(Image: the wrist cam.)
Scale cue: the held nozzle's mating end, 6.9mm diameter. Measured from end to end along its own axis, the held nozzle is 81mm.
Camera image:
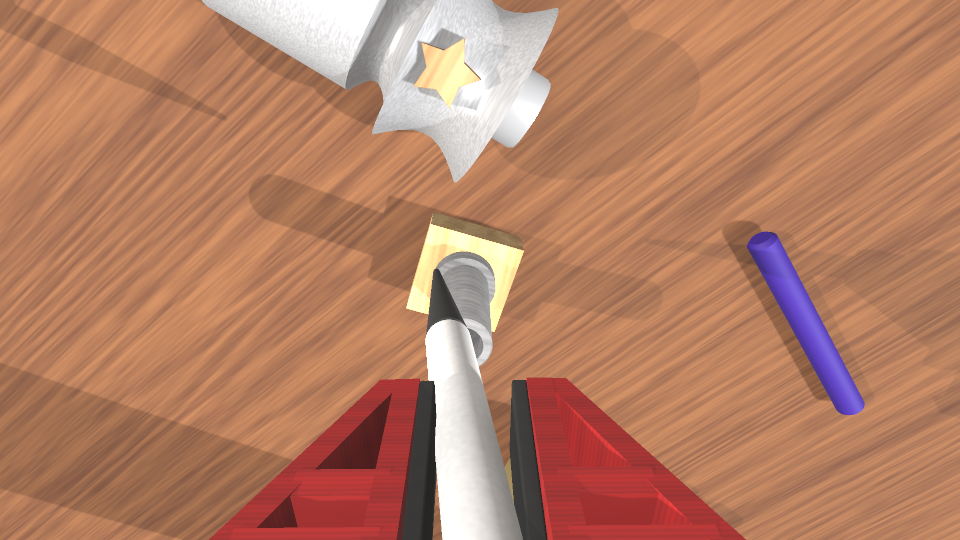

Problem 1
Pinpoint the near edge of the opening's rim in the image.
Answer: (463, 327)
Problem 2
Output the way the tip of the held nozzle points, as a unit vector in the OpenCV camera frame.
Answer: [-0.11, -0.32, 0.94]
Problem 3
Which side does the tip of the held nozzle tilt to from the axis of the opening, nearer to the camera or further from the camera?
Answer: further
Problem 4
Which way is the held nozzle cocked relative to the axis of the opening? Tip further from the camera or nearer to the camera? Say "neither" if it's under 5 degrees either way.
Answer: neither
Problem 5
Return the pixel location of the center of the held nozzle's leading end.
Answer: (436, 271)
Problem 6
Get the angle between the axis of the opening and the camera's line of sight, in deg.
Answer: 31 degrees
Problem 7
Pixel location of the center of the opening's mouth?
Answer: (462, 346)
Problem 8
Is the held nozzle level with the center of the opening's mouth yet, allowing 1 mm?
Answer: no
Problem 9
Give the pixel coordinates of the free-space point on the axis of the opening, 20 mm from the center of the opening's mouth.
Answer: (460, 398)
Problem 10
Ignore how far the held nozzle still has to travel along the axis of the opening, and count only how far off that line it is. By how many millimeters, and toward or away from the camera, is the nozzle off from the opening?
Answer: 19.8 mm toward the camera.
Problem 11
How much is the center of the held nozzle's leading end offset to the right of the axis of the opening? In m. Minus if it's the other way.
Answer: -0.0068
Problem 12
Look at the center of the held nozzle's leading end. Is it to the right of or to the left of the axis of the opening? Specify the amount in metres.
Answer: left, 0.0068 m
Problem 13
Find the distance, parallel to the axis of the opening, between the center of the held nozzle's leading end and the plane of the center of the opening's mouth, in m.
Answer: 0.0040 m
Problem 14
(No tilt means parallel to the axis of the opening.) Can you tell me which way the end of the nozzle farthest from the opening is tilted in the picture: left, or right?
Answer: Right
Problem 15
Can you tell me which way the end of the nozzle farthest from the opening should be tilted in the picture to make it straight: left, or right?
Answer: Left
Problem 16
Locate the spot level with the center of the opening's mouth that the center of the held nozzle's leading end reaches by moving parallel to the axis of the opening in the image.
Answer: (437, 264)
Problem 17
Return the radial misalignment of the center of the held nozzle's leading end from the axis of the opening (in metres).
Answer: 0.0209 m
